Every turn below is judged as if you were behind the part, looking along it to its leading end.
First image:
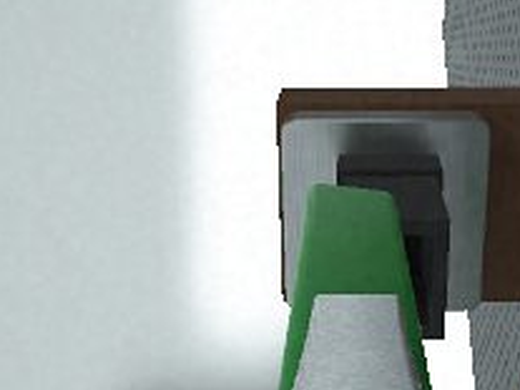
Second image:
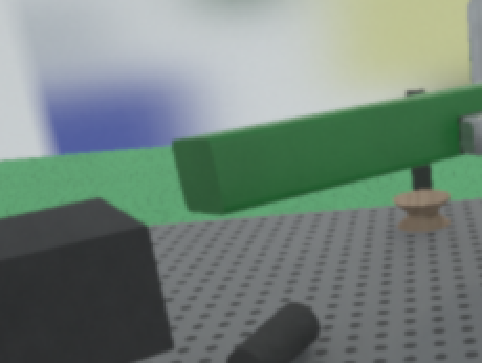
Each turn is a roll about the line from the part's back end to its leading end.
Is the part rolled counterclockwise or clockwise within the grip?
Clockwise
